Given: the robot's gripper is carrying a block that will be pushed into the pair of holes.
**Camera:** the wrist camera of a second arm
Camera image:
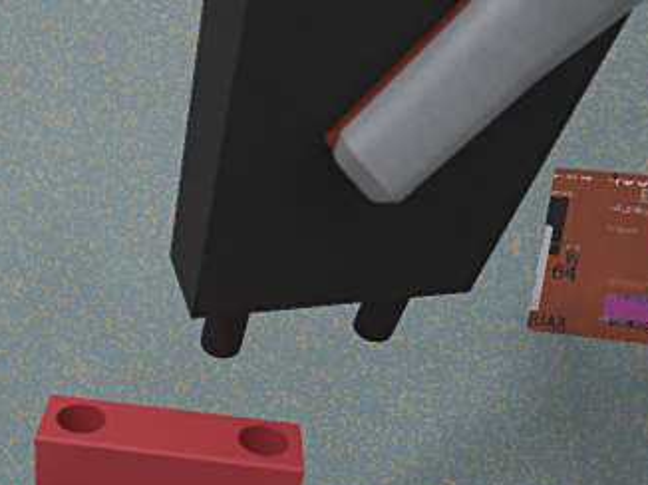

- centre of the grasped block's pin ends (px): (297, 338)
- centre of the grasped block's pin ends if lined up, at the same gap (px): (174, 405)
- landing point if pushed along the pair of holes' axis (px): (292, 359)
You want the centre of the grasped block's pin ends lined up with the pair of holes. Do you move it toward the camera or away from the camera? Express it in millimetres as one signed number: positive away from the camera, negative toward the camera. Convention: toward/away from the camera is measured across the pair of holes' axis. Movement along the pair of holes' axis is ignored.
-25
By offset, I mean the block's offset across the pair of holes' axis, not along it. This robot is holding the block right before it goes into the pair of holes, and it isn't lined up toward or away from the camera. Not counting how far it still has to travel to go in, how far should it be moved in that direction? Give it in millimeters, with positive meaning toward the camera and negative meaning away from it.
+25 mm
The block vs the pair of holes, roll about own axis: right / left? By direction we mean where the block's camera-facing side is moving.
right
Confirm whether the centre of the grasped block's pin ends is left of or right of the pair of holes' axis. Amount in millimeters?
right, 16 mm
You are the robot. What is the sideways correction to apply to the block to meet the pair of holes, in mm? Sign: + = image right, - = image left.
-16 mm
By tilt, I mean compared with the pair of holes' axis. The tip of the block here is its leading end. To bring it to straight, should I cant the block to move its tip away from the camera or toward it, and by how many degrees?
Tip toward the camera, 16°
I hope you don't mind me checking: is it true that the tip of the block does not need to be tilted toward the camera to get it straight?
No
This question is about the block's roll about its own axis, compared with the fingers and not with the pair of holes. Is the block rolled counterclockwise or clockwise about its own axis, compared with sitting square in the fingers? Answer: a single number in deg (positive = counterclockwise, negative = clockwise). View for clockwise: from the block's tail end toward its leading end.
19
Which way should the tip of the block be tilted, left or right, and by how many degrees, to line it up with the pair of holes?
Right, 3 degrees
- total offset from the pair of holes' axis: 30 mm
